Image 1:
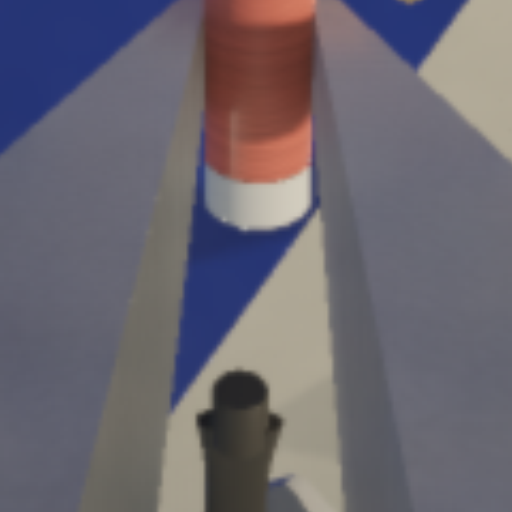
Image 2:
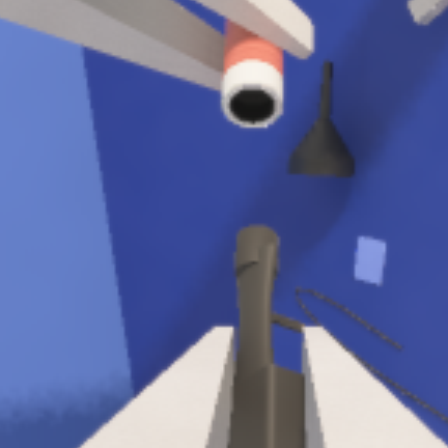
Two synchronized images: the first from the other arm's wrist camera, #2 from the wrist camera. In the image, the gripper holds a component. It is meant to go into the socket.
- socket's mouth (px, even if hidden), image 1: (257, 201)
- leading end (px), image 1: (240, 389)
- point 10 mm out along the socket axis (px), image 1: (256, 270)
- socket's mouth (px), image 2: (252, 106)
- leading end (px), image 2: (257, 237)
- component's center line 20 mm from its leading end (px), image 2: (254, 329)
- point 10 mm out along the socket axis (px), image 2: (251, 141)
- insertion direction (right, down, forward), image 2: [0.01, -0.85, 0.52]
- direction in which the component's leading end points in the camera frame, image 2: [0.02, -0.87, 0.50]
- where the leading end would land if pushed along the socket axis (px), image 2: (259, 119)
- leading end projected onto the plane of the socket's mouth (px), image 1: (241, 187)
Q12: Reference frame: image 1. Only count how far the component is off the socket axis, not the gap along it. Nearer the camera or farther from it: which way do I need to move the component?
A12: Nearer the camera.
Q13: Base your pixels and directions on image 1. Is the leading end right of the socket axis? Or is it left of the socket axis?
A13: left
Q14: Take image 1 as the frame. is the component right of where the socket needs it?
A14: no
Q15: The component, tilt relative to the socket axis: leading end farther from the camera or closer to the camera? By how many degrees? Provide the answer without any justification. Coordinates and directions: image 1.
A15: 1° closer
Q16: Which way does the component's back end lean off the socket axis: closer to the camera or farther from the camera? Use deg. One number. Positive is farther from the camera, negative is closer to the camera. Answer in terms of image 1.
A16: 1
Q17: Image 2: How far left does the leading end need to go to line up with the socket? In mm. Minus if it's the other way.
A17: 1.6
